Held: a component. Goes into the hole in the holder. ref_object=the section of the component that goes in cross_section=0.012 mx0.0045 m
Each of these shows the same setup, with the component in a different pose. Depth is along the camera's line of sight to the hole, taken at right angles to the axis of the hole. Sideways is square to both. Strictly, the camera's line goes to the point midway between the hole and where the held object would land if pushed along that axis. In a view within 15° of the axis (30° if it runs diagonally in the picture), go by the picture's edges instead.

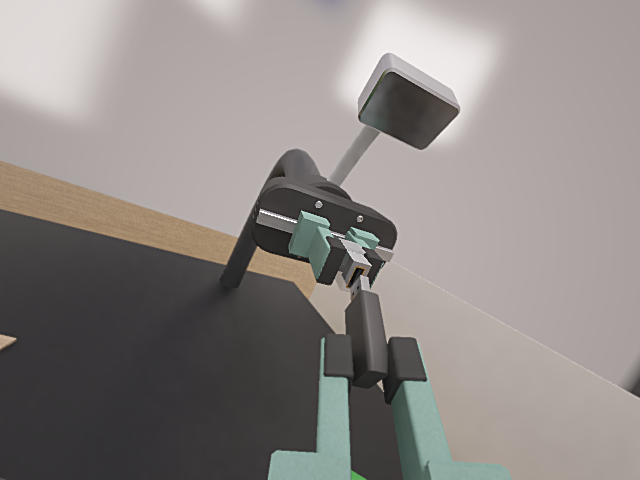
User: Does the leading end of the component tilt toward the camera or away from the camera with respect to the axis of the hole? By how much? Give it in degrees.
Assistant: 8° toward
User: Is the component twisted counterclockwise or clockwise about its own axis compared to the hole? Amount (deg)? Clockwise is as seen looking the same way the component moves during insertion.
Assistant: 1° counterclockwise
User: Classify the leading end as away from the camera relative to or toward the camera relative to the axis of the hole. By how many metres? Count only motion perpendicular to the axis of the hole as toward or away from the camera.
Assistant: 0.000 m
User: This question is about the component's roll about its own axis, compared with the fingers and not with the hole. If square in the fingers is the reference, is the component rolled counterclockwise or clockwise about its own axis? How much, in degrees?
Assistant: 21° clockwise
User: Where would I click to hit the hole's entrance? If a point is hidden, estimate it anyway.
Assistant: [355, 278]
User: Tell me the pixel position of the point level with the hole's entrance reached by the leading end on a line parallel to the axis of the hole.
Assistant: [355, 278]
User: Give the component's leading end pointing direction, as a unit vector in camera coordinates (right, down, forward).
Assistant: [0.05, -0.63, 0.78]
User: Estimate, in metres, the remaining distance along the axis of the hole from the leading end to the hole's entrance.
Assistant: 0.005 m

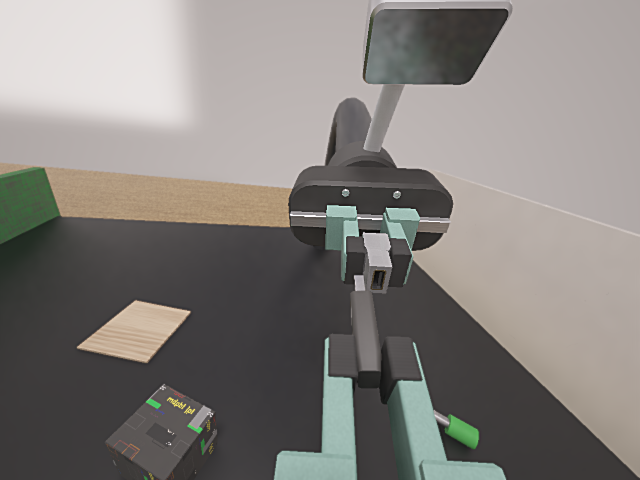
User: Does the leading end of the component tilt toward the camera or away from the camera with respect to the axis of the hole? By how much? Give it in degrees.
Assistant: 5° toward
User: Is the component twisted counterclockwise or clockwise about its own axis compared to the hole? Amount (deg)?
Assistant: 6° counterclockwise
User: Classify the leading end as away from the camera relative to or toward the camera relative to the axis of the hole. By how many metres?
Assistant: 0.000 m
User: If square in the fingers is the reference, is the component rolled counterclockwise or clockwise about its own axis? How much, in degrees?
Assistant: 6° counterclockwise
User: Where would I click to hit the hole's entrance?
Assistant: [378, 280]
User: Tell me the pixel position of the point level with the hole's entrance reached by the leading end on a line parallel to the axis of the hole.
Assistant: [358, 282]
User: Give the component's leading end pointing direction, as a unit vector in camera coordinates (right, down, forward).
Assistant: [0.05, -0.63, 0.78]
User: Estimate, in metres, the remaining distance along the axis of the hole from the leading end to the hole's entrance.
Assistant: 0.001 m

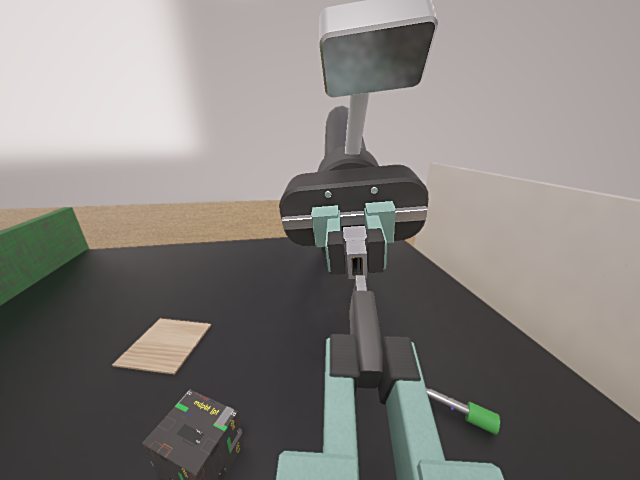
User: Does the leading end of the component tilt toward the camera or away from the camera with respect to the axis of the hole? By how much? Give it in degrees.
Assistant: 6° toward
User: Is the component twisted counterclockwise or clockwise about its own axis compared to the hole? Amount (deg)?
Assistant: 8° clockwise
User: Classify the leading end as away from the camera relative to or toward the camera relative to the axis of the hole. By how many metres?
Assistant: 0.002 m toward
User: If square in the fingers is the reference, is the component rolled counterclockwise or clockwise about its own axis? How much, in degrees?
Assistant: 0°
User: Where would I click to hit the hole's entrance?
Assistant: [357, 266]
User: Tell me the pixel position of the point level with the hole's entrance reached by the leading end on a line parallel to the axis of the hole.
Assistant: [356, 263]
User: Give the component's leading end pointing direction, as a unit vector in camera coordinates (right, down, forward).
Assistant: [0.05, -0.63, 0.78]
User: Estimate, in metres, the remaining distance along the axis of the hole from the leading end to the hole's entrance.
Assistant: 0.016 m

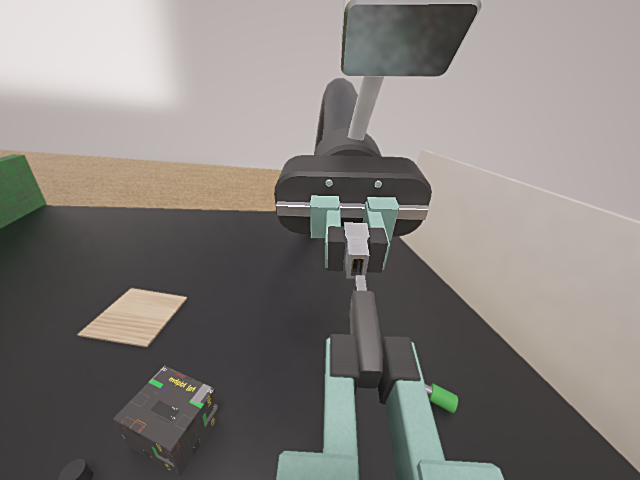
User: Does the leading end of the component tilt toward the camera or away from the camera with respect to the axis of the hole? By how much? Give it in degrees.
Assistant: 0°
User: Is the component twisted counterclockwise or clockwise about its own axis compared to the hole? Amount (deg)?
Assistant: 0°
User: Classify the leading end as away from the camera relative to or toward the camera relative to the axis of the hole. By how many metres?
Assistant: 0.000 m
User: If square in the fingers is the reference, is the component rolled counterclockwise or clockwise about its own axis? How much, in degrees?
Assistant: 0°
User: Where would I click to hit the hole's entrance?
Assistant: [357, 267]
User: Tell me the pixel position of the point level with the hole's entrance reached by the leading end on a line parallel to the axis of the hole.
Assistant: [357, 267]
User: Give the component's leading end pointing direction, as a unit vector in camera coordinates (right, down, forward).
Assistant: [0.05, -0.63, 0.78]
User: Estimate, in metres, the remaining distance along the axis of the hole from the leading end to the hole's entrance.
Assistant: 0.011 m

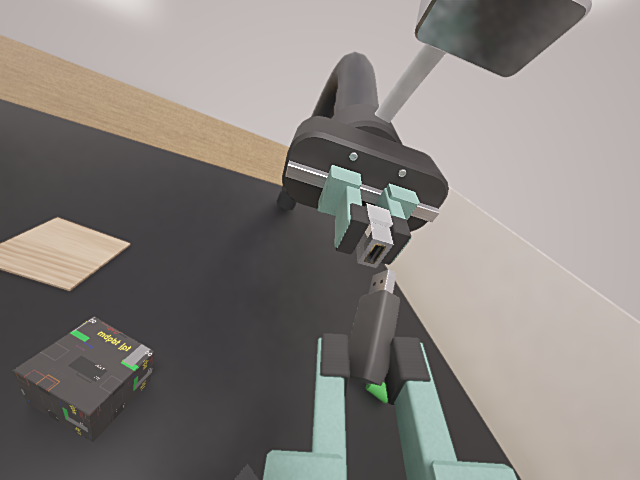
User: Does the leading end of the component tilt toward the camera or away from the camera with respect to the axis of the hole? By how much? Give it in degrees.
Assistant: 9° toward
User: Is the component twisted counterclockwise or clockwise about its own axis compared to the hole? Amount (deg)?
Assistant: 13° clockwise
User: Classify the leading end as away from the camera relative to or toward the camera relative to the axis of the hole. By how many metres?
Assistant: 0.003 m away
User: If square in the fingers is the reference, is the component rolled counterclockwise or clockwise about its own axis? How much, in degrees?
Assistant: 28° clockwise
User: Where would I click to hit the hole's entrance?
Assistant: [374, 254]
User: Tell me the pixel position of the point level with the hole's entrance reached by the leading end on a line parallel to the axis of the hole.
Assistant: [381, 257]
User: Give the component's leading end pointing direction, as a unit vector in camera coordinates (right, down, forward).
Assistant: [0.32, -0.79, 0.52]
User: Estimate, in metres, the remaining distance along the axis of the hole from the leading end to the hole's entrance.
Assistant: 0.011 m

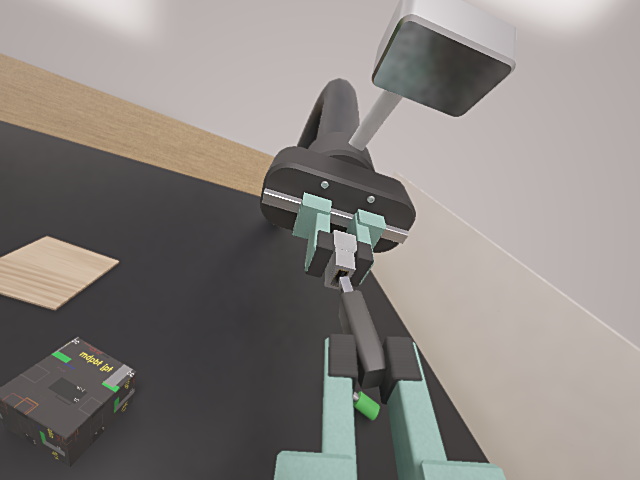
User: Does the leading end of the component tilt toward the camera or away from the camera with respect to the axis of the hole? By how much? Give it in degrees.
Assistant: 0°
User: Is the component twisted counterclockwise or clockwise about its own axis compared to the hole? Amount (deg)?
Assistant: 17° counterclockwise
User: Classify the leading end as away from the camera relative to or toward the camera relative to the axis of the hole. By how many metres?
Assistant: 0.003 m toward
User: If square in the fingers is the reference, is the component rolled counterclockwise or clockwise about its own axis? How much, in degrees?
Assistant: 0°
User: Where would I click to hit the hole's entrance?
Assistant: [339, 278]
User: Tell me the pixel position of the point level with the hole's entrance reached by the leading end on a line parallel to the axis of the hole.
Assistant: [342, 275]
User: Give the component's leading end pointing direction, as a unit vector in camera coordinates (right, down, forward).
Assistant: [-0.17, -0.61, 0.78]
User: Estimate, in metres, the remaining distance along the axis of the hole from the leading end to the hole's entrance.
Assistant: 0.007 m

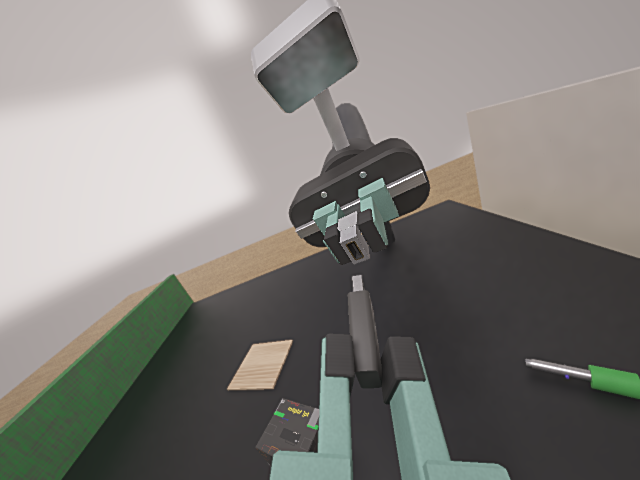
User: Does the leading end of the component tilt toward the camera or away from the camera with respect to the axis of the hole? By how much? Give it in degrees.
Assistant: 5° toward
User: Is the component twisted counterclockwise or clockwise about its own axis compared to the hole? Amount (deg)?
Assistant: 16° clockwise
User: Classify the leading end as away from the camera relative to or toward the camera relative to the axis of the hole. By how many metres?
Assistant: 0.001 m away
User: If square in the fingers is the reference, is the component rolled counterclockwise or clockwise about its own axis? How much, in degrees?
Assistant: 16° counterclockwise
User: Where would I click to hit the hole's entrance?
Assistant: [354, 250]
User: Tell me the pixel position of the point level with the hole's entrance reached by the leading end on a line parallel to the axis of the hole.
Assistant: [357, 252]
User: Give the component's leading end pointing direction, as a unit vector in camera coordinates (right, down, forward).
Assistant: [0.05, -0.63, 0.78]
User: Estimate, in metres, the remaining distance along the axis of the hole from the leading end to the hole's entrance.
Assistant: 0.026 m

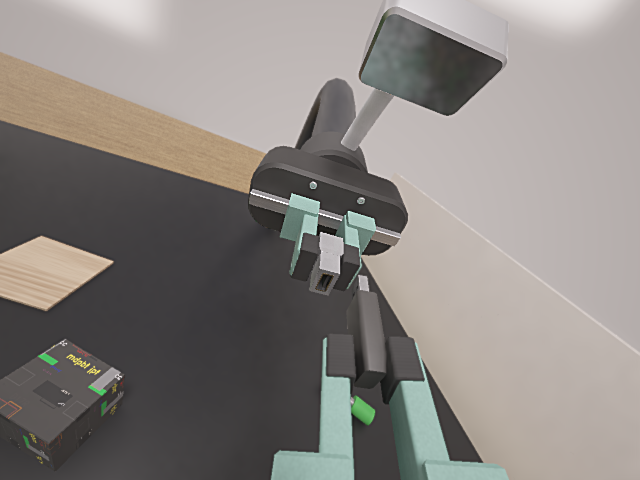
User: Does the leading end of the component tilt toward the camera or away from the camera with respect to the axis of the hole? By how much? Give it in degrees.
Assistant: 0°
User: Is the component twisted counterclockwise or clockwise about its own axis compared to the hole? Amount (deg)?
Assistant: 5° counterclockwise
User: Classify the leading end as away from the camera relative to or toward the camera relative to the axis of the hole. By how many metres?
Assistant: 0.000 m
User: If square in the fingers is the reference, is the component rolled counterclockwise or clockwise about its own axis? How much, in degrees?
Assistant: 13° clockwise
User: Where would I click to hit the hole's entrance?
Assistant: [324, 282]
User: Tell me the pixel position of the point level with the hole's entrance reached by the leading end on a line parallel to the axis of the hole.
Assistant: [358, 282]
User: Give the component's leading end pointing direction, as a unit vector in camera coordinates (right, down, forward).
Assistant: [0.05, -0.63, 0.78]
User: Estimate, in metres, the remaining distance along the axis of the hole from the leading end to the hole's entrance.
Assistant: 0.000 m
